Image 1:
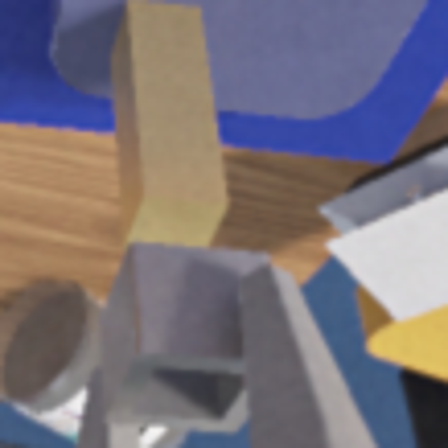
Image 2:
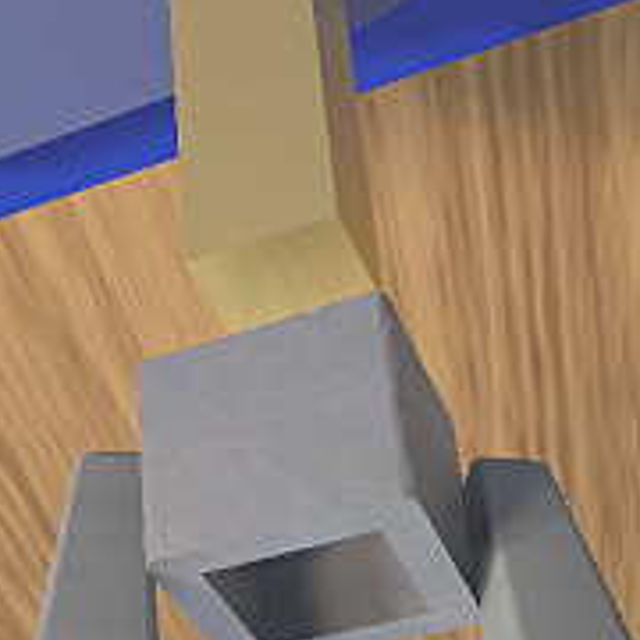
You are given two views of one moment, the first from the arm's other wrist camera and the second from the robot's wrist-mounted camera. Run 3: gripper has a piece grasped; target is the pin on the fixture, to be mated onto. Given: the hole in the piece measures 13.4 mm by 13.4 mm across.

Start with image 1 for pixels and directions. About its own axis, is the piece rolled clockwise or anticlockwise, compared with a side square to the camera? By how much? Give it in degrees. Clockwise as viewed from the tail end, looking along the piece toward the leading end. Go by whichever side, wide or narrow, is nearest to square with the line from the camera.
Clockwise, 20°

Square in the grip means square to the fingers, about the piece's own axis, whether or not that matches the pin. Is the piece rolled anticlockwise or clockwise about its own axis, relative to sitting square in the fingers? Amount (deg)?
Anticlockwise, 28°
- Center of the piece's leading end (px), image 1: [179, 287]
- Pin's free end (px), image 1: [174, 228]
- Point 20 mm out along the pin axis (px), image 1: [185, 338]
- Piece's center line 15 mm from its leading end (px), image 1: [188, 375]
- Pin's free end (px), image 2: [286, 284]
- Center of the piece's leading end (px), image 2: [298, 395]
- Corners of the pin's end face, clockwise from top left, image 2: [185, 262], [337, 214], [385, 306], [241, 348]
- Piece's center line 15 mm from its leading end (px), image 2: [315, 557]
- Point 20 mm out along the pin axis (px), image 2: [306, 487]
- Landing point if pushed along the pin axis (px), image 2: [287, 285]
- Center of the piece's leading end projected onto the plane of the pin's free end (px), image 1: [173, 228]

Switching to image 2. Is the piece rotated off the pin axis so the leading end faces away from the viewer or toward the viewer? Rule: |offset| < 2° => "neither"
neither
